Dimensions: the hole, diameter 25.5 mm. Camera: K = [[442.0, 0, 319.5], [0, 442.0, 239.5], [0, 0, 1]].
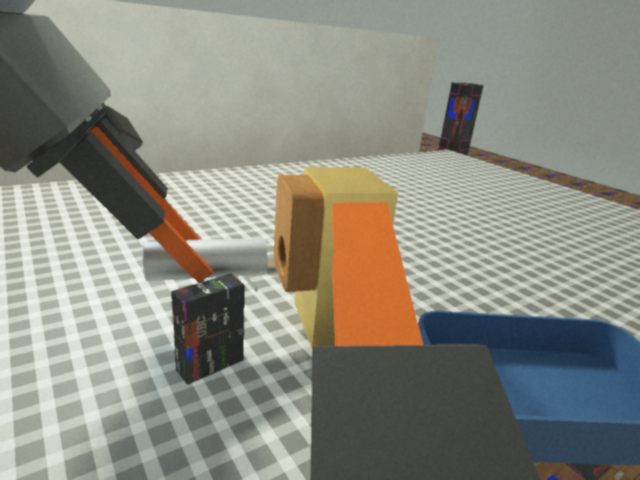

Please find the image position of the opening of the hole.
(281, 255)
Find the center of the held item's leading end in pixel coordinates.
(264, 256)
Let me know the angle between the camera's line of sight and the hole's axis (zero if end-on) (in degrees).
79°
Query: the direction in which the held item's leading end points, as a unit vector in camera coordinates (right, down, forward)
[0.96, -0.04, 0.28]
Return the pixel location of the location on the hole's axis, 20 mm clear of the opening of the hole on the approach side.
(252, 256)
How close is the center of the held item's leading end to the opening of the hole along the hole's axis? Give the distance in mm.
11.8 mm
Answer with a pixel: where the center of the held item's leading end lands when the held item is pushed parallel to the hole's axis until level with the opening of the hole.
(281, 255)
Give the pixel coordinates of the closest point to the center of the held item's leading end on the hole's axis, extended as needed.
(264, 256)
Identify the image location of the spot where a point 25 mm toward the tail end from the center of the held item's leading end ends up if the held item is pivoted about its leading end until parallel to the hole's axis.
(227, 257)
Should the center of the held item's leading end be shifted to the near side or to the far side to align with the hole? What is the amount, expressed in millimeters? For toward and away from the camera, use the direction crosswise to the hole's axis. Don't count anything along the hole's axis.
Hard to tell from this view: somewhere between 2.0 mm to the near side and 13.0 mm to the far side. A closer look or another angle would help.
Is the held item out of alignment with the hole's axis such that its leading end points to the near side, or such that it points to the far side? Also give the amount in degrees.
0°
